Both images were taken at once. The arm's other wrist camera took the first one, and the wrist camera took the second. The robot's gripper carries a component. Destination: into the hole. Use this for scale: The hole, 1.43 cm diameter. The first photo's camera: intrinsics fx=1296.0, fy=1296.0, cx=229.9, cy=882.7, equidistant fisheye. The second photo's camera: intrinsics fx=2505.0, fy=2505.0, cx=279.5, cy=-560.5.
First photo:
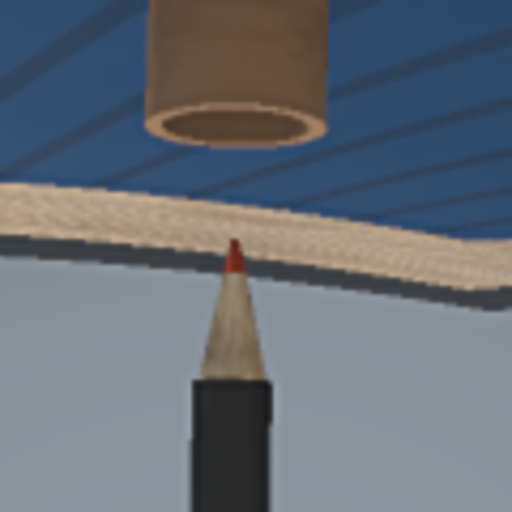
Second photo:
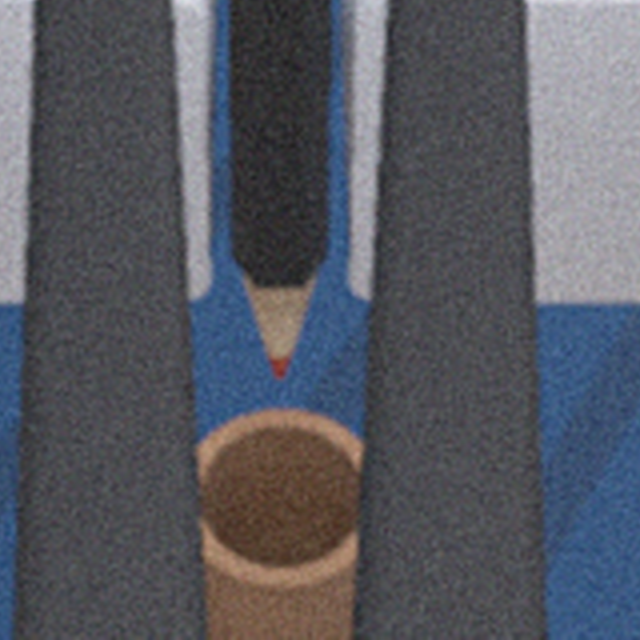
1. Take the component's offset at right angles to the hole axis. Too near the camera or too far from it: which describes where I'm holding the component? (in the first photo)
Too far from it.
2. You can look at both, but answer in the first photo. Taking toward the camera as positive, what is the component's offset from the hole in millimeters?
-3.3 mm
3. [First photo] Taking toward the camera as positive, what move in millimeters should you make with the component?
3.3 mm
